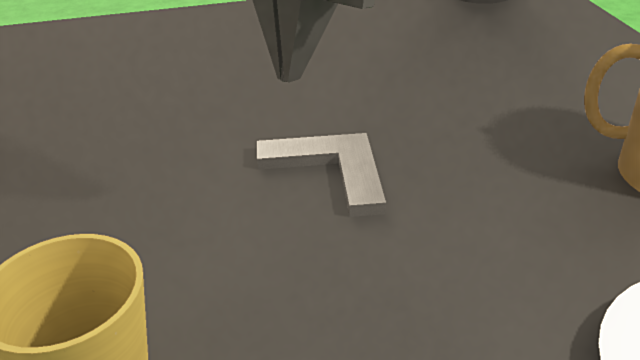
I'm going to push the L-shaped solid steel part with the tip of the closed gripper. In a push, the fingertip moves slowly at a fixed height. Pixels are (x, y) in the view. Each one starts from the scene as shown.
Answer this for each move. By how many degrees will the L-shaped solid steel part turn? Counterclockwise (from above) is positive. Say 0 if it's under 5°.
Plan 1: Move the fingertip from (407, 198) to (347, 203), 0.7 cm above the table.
-24
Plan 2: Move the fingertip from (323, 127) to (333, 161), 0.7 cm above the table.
0
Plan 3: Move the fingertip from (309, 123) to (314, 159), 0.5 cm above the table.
16
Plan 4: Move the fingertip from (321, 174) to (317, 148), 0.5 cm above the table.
-13
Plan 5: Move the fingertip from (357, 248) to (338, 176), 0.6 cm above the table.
0
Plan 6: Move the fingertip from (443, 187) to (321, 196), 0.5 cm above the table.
-39
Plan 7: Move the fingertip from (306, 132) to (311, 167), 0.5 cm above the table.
26
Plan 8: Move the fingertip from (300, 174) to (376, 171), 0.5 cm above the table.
18
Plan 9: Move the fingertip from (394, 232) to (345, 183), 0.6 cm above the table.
0
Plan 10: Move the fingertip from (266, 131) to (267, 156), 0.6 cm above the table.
17
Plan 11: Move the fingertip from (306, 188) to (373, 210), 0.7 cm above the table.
18
